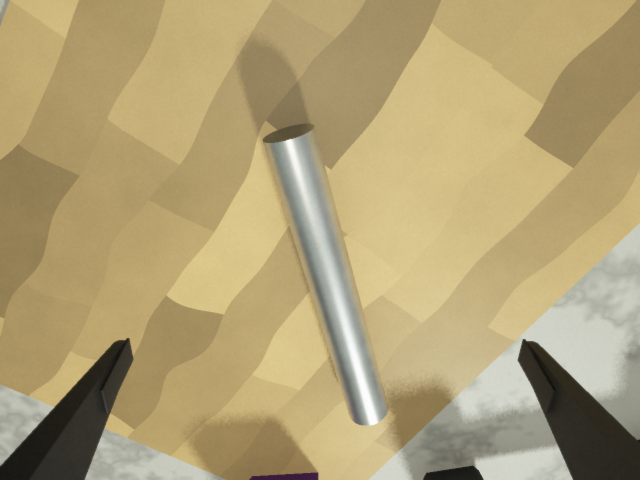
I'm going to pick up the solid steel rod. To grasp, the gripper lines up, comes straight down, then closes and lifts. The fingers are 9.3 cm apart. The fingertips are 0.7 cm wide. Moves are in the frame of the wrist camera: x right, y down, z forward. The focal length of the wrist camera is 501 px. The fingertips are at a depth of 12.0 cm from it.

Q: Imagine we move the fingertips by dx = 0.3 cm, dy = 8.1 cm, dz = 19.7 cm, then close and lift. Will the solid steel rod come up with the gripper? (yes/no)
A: no
